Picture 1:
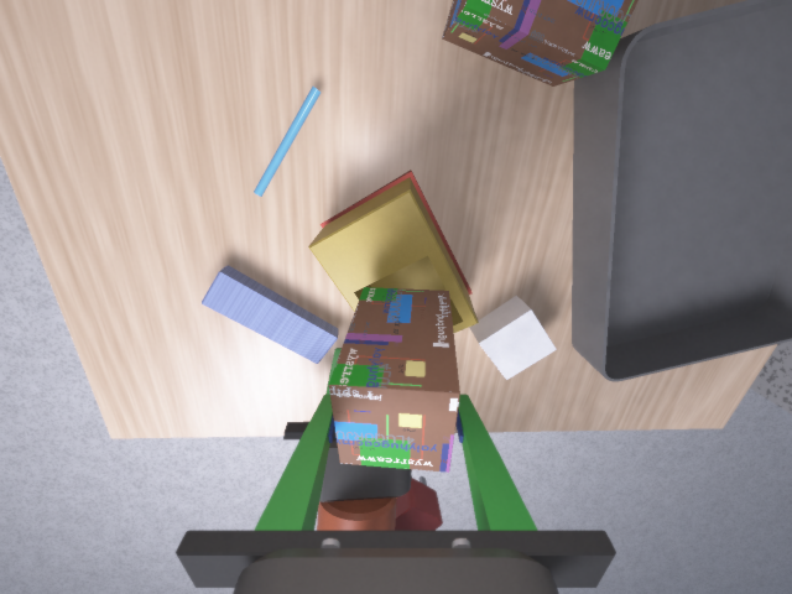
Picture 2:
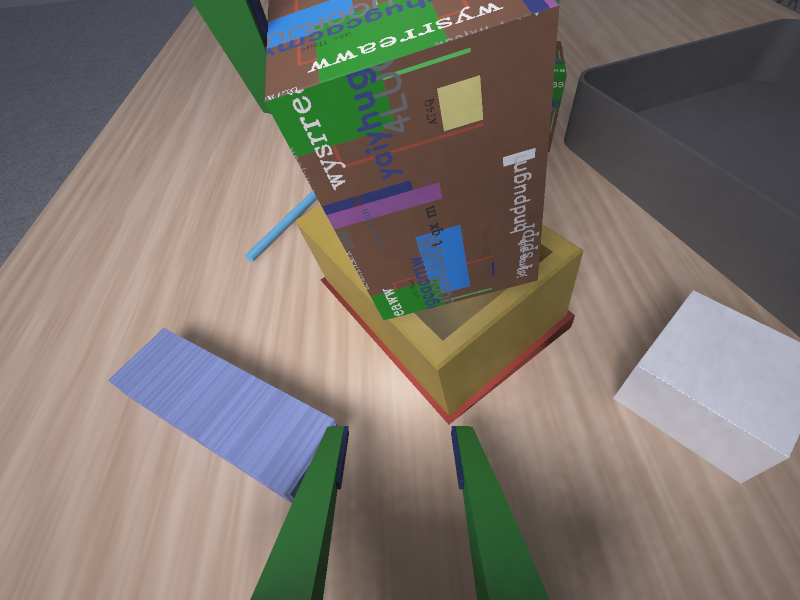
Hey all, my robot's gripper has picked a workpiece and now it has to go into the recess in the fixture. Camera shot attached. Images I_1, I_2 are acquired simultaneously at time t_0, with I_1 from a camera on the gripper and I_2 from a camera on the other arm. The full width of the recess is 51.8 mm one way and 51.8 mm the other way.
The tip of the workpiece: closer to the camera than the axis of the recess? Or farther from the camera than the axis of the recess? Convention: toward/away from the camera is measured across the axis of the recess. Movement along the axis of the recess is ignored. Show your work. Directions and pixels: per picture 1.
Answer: Picture 1: tip at [405, 323], recess at [409, 307]
Picture 2: tip at [442, 242], recess at [449, 254]
Let g be the gap along the axis, d the offset away from picture 1's camera, and s the offset to the right in picture 1
s ≈ -2.5 mm
In picture 1 it looks 10.1 mm out along the axis: 0.5 g + 0.86 d + 0.01 s = 10.1
In picture 2 it looks 4.2 mm out along the axis: 0.65 g - 0.76 d + 0.1 s = 4.2
Solving: g = 12.3 mm, d = 4.6 mm
=> farther
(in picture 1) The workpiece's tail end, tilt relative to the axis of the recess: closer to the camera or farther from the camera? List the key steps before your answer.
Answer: If it were straight, the workpiece would be seen about 33° from end-on
It's seen about 35° from end-on
Its tail end leans 35 - 33 = 2° farther from the camera, so its tip points closer to the camera
=> farther
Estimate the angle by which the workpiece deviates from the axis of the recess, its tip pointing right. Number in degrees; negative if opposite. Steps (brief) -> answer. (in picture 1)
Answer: Tip at [405, 323]
50 mm back along its center line: [398, 383]
If it were straight, that would be at [404, 381]
The difference has a component of 5.6 px left
At about 2.09 px/mm, that's 5.6 / 2.09 = 2.7 mm
Its tail end leans asin(2.7 / 50) = 3° that way, so its tip points right
=> 3
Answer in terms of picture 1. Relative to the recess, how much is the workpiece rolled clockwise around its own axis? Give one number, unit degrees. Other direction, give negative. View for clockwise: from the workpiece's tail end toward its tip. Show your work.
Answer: Across its tip, its midline runs from [365, 321] to [445, 325]
Matched to the recess, that would run from [371, 337] to [442, 309]
So it's rolled about 29° clockwise
=> 29
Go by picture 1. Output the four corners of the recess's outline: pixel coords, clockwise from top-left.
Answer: [353, 292], [427, 255], [463, 321], [393, 351]
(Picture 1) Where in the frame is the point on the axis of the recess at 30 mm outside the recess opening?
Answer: [409, 334]
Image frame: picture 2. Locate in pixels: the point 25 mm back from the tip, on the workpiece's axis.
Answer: [430, 189]
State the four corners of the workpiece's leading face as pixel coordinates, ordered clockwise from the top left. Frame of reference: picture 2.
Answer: [366, 212], [493, 175], [537, 280], [383, 320]
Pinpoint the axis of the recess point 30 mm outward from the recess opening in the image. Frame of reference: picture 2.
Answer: [441, 192]
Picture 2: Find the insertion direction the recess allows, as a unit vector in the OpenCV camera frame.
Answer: [0.18, 0.56, 0.81]
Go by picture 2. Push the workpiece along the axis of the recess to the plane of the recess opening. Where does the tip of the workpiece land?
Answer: [445, 264]
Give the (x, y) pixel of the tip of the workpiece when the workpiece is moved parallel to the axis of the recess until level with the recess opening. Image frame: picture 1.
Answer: [405, 313]
